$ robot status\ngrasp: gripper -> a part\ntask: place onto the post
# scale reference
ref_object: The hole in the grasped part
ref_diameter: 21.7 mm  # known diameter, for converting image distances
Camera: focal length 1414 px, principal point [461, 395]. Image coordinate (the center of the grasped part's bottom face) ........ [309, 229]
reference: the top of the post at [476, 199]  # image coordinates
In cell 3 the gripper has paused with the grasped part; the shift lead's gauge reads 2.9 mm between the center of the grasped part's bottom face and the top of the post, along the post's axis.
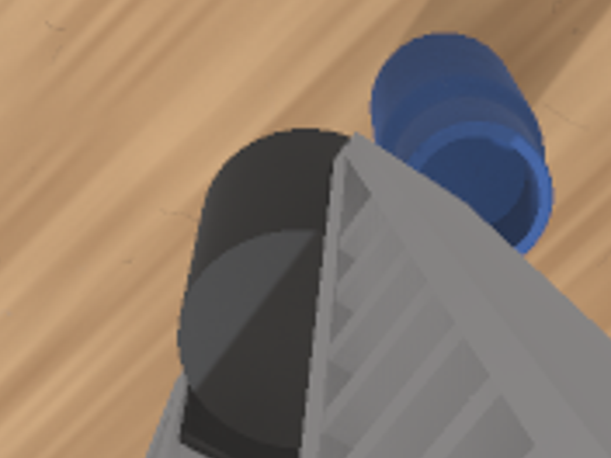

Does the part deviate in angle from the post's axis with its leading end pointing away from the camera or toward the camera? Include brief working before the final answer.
Leading end at [309, 229]
20 mm back along its center line: [306, 304]
If it were straight, that would be at [308, 284]
The difference has a component of 20.2 px away from the camera
At about 8.48 px/mm, that's 20.2 / 8.48 = 2.4 mm
Its rear end leans asin(2.4 / 20) = 7° that way, so its leading end points toward the camera
=> Toward
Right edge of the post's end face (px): [553, 188]
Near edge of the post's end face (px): [466, 123]
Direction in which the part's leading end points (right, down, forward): [-0.07, -0.52, 0.85]
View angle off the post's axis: 17°
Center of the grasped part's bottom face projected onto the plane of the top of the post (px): [309, 222]
